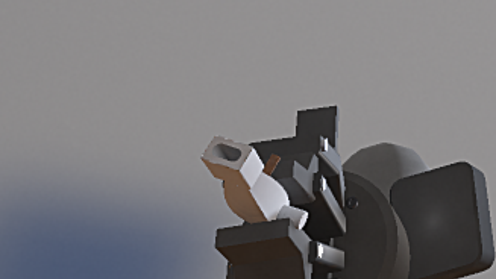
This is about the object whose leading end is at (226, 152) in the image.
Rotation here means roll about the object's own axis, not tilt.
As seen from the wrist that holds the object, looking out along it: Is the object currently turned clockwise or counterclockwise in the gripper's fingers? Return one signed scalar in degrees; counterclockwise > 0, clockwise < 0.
26
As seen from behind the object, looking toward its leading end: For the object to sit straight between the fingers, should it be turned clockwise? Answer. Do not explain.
Yes
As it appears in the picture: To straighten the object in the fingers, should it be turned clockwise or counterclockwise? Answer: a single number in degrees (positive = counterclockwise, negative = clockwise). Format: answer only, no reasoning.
26
